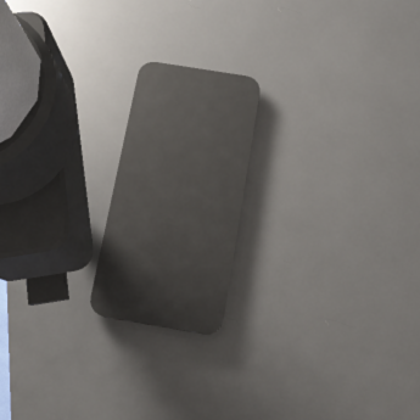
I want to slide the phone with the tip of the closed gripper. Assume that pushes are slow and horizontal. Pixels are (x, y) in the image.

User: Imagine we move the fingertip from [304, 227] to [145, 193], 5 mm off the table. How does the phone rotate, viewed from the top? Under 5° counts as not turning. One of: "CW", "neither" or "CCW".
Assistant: CW
